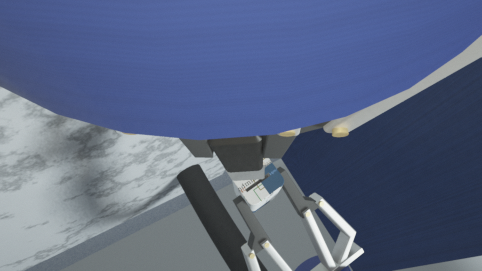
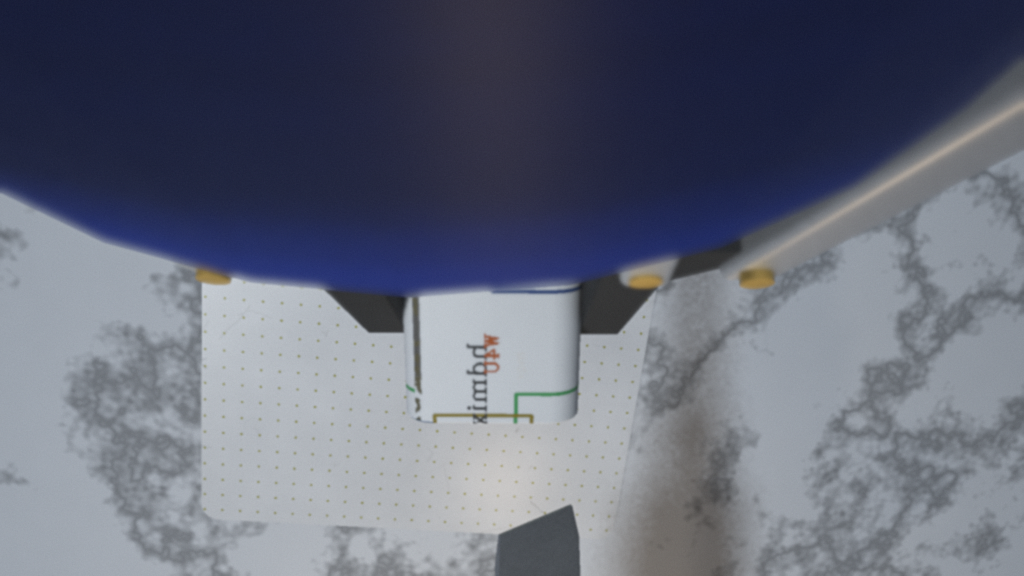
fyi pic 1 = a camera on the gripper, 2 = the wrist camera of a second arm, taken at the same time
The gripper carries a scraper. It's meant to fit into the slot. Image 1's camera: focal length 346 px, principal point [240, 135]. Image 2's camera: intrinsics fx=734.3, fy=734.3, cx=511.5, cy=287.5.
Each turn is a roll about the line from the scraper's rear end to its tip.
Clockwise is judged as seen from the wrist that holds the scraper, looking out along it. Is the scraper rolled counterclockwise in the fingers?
Yes

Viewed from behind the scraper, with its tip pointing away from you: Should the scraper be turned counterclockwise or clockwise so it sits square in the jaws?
Clockwise

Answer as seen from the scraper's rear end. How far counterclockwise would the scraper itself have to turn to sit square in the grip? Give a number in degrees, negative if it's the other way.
-4

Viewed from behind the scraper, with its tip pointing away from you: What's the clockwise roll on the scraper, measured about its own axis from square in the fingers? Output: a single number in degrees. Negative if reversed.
-4
